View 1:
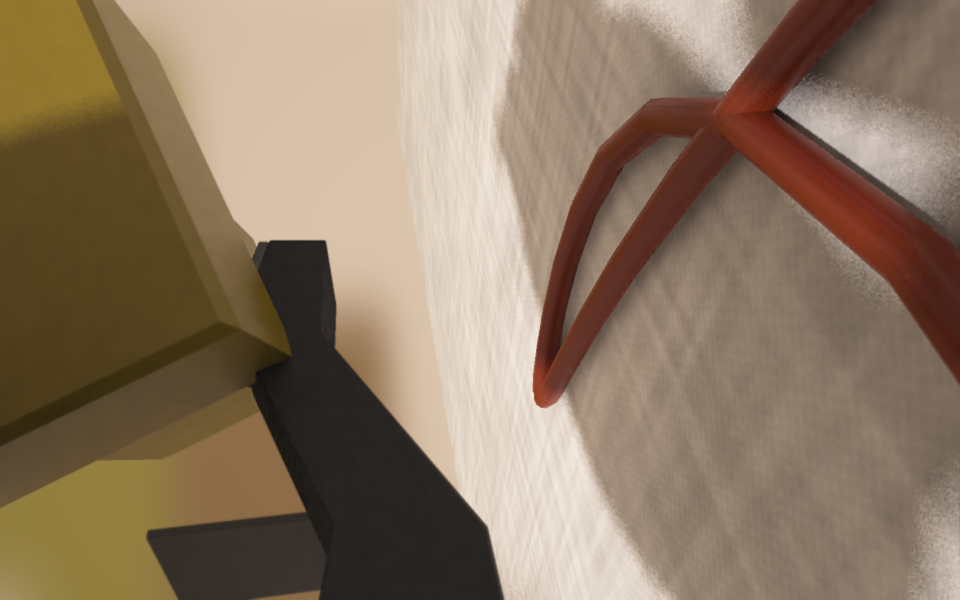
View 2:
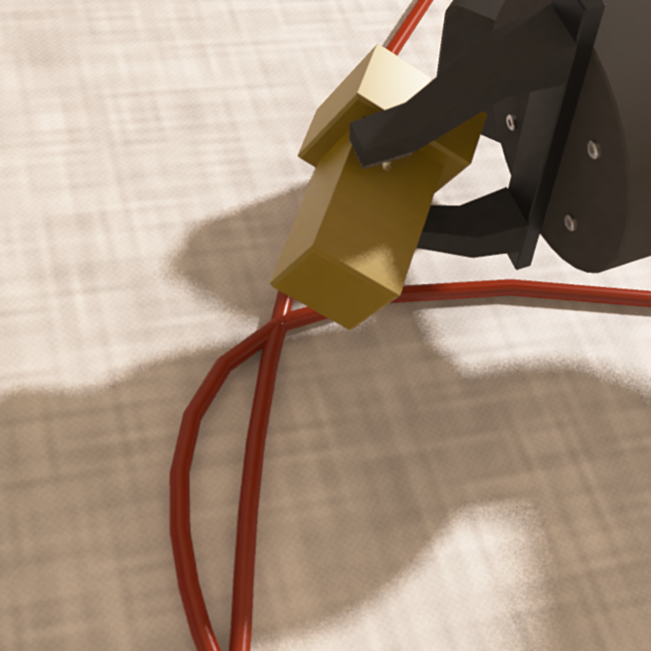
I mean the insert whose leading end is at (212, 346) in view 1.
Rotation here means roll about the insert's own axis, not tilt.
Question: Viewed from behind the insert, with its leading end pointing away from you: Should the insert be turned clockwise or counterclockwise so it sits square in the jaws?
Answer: clockwise
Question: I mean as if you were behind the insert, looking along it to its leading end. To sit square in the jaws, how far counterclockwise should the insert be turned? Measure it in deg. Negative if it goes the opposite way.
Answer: -27
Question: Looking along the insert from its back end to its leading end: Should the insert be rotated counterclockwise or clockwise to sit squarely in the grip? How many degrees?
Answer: clockwise, 27 degrees
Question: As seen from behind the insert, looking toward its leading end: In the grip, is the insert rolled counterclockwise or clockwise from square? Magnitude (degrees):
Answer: counterclockwise, 27 degrees
